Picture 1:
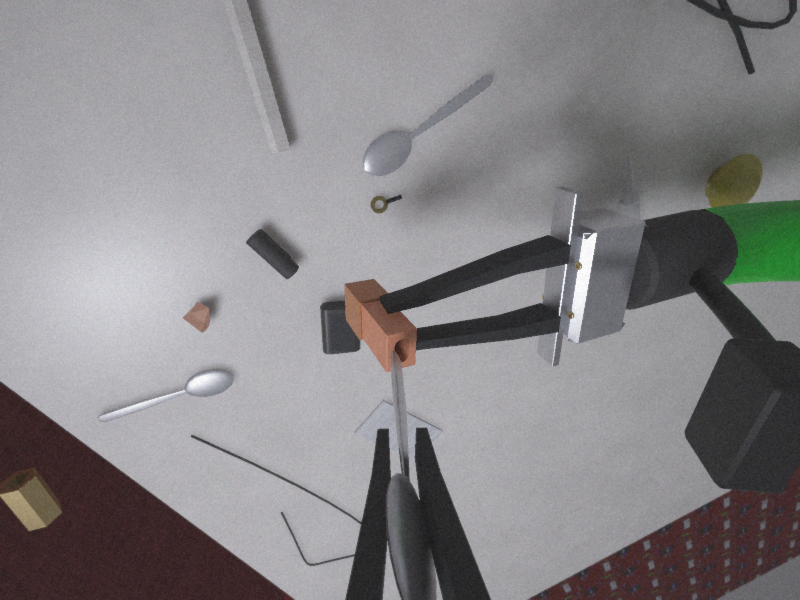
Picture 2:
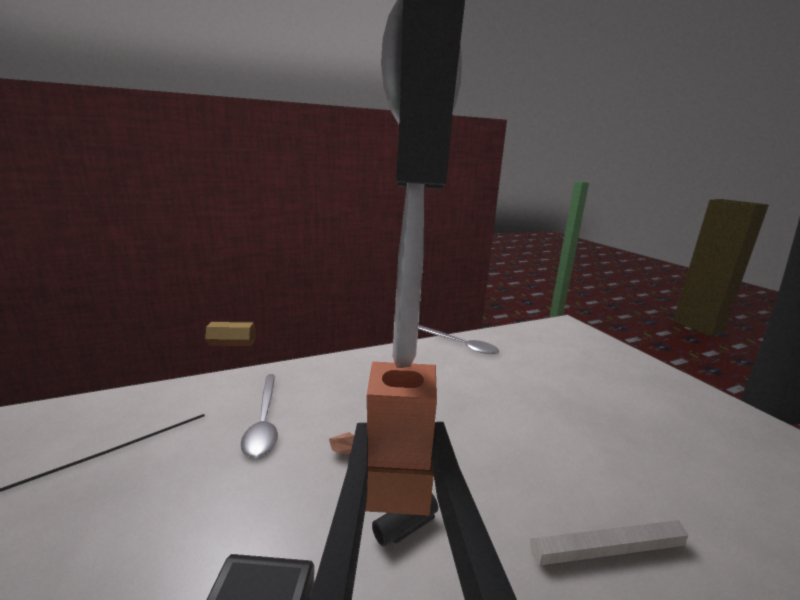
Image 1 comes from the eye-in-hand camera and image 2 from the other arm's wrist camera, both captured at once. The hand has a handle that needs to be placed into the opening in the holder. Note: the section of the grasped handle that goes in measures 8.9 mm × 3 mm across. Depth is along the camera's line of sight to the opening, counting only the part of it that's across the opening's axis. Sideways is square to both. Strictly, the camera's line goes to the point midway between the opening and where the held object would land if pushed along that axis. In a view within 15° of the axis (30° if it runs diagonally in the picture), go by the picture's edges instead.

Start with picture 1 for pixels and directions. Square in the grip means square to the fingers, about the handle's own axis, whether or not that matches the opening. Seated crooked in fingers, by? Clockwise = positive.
-29°

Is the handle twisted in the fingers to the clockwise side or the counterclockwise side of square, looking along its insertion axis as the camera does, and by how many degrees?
the counterclockwise side, 29 degrees

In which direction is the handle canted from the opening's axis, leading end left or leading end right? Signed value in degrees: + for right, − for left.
+18

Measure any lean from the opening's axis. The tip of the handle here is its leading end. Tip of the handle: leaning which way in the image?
Right

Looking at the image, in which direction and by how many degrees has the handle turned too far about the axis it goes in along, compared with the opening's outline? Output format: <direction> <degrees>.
counterclockwise 29

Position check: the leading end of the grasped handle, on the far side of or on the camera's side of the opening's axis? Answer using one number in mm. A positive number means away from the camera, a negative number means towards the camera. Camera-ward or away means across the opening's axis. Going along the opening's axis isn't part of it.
-2

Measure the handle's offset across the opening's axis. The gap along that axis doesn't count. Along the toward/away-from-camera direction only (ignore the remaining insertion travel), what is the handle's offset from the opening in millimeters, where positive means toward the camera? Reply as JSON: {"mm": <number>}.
{"mm": 2}

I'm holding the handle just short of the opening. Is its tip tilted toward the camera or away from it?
Away from the camera.

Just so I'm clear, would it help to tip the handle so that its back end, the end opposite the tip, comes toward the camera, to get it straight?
No

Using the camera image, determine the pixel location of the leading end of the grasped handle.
(395, 354)

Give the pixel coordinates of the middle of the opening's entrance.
(401, 350)

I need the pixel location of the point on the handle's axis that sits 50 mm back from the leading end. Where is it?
(401, 426)

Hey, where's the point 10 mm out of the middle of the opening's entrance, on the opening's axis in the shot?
(410, 361)

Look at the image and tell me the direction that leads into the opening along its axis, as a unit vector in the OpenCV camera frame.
[-0.42, -0.41, 0.81]

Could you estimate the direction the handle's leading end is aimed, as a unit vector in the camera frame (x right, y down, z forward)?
[-0.06, -0.43, 0.90]

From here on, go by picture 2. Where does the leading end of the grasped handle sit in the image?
(403, 366)

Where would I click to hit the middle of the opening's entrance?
(402, 378)

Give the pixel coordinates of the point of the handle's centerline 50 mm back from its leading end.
(413, 217)

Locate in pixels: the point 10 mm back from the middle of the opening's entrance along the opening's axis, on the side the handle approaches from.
(403, 355)

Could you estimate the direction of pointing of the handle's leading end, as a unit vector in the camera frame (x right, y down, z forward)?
[-0.06, 0.98, 0.18]

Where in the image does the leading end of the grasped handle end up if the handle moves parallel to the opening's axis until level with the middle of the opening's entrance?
(403, 370)

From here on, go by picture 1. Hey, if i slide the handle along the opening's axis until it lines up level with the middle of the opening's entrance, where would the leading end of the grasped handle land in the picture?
(394, 352)

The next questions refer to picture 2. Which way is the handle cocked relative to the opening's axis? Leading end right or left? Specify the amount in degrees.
Left, 1°

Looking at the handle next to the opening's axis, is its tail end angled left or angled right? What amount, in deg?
Right, 1°
